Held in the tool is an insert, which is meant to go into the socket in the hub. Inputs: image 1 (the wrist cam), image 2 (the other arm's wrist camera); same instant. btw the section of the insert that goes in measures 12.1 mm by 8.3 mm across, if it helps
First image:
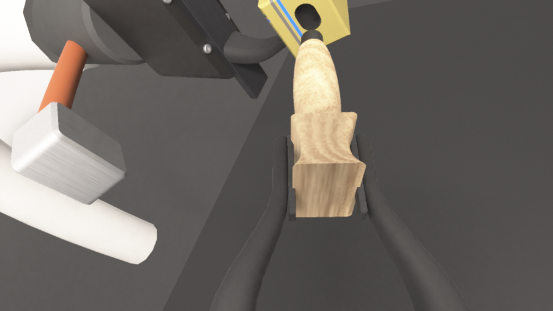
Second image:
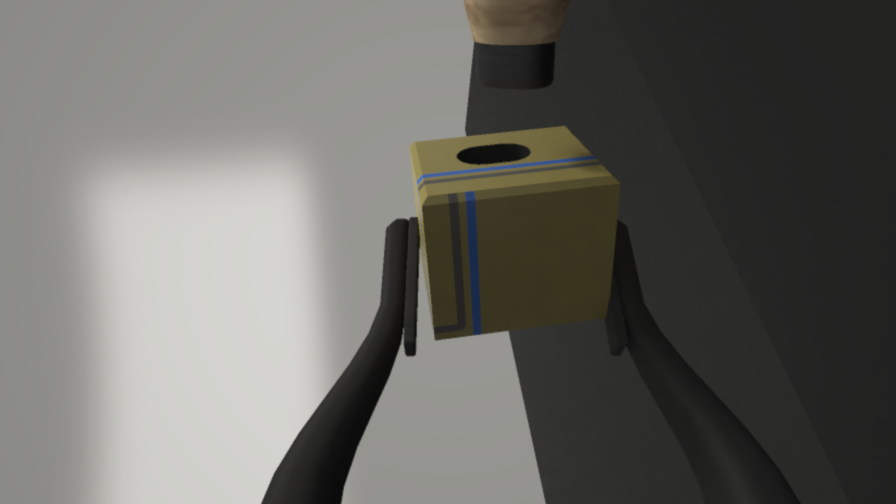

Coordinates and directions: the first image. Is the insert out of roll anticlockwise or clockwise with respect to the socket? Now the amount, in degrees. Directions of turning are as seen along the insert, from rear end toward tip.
31 degrees clockwise
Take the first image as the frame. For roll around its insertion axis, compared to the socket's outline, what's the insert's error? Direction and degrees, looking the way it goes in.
Clockwise 31°
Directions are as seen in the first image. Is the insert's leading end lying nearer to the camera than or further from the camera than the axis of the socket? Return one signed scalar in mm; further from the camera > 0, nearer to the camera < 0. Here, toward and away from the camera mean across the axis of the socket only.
3.3
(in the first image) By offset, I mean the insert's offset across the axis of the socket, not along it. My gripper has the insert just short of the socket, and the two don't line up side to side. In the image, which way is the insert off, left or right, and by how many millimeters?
Right, 1.5 mm
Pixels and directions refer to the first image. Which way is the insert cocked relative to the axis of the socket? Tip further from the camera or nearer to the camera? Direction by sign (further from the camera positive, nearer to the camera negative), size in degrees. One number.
0
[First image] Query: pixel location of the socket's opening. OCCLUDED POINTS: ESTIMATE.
(307,17)
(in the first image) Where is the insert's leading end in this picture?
(311,42)
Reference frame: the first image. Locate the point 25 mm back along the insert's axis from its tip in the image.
(315,89)
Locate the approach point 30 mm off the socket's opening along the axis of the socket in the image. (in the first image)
(307,68)
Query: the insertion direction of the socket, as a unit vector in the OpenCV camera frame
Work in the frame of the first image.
[0.06, -0.81, 0.58]
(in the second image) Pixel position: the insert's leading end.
(514,83)
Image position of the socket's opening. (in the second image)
(493,153)
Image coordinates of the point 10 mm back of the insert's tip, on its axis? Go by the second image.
(515,14)
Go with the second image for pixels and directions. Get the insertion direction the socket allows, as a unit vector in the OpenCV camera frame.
[0.07, 0.86, 0.51]
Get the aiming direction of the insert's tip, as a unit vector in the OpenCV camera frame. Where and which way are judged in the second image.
[0.03, 0.89, 0.46]
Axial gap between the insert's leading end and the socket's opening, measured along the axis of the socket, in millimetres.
11.3 mm
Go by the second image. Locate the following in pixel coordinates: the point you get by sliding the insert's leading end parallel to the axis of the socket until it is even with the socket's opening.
(515,151)
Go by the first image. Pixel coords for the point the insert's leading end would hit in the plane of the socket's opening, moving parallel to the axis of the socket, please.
(311,24)
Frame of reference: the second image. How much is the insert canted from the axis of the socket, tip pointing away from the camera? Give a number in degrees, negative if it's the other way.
-3
